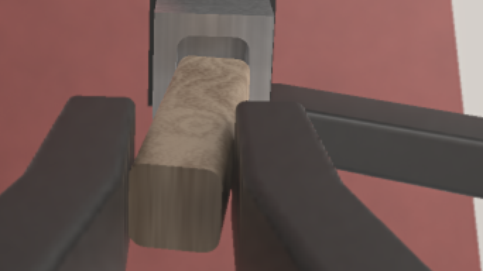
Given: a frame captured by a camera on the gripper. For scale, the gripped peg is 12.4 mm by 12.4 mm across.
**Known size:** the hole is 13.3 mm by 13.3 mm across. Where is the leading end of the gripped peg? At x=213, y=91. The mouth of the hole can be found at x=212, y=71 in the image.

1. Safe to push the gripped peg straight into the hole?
No. Swing the gripped peg's tail end 8° right and 2° towards the camera, pivoting on its tip. Then slide it straight in.
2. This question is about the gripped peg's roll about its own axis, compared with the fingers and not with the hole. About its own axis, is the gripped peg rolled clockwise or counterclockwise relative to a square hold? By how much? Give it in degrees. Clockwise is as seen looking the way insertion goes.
0°
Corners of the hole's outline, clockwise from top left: x=176, y=35, x=250, y=37, x=246, y=106, x=175, y=104
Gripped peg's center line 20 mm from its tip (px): x=196, y=140
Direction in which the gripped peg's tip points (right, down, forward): [0.14, -0.33, 0.93]
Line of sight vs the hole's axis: 18°
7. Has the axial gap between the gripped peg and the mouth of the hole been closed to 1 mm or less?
No
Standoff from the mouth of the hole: 11.6 mm
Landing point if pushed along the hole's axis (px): x=212, y=70
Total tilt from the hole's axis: 9°
